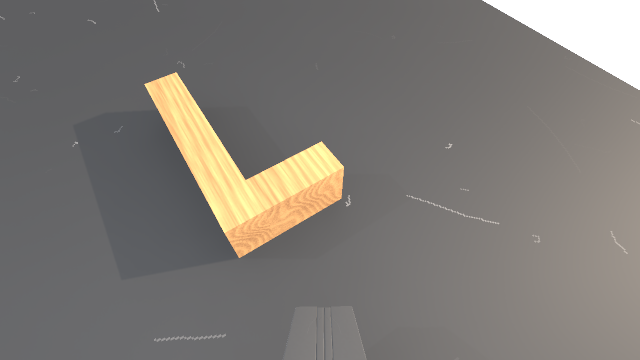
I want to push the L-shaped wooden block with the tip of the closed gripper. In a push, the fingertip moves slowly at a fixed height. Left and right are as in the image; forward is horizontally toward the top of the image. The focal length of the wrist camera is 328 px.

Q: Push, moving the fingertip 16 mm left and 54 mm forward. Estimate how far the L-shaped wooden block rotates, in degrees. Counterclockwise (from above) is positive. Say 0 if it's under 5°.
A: 10

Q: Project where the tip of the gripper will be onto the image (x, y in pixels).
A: [279, 175]

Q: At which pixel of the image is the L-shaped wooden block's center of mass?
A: [228, 164]

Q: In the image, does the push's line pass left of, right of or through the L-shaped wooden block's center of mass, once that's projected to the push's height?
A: Right of it
